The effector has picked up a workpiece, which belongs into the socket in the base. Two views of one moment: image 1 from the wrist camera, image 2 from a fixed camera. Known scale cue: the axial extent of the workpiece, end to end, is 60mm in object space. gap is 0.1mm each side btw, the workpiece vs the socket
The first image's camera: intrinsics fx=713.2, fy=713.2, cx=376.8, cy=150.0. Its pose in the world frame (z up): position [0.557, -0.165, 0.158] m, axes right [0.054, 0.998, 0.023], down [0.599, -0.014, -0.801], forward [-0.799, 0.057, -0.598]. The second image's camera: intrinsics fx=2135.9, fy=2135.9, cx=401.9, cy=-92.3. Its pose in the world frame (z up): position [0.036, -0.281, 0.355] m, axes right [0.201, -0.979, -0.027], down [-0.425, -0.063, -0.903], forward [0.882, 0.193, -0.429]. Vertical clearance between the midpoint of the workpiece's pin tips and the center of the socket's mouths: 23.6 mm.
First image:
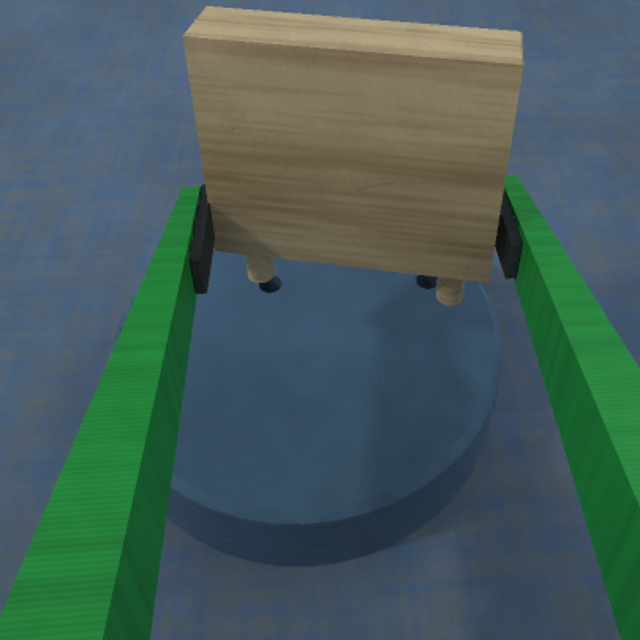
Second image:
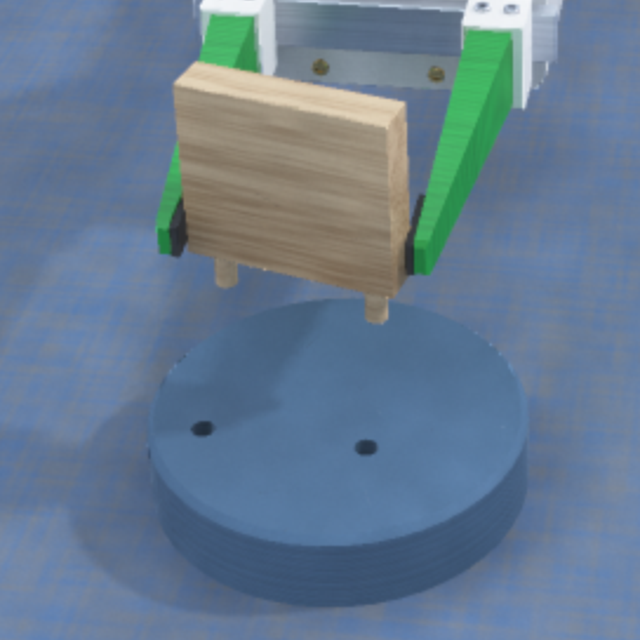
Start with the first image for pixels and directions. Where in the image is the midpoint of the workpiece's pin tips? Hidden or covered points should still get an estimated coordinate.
[354, 286]

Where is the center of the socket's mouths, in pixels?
[349, 282]

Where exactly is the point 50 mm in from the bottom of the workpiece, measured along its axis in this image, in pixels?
[354, 83]

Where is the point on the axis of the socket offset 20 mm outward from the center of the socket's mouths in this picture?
[349, 225]

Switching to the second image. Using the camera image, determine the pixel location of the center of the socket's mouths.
[284, 438]

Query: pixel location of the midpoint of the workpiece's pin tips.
[300, 300]

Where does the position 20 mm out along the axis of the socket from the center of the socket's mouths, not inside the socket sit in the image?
[279, 370]

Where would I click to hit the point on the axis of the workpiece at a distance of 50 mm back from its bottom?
[290, 127]

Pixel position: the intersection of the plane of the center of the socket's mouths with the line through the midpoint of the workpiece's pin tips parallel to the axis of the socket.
[305, 378]

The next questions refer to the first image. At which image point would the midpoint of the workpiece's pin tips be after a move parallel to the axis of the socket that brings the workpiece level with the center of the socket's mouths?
[353, 356]

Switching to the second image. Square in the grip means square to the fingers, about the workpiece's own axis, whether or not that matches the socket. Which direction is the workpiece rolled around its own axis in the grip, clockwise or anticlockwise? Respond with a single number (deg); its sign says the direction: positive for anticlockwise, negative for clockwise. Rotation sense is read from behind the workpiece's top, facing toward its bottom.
-13

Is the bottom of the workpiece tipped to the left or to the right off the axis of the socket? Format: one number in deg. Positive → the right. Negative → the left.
0

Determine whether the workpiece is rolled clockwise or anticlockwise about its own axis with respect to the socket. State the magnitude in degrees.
Clockwise, 11°

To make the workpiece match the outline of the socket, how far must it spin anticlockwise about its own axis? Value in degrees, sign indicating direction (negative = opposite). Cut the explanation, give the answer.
11

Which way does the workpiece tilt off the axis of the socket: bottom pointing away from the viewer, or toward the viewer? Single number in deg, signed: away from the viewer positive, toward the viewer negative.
1

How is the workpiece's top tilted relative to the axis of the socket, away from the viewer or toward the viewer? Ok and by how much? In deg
Toward, 1°

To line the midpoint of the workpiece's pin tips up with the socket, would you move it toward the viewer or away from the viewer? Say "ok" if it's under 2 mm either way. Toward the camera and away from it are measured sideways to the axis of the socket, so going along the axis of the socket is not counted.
Toward

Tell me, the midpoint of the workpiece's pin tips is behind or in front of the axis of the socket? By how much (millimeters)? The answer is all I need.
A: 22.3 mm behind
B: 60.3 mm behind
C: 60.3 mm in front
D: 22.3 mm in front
A
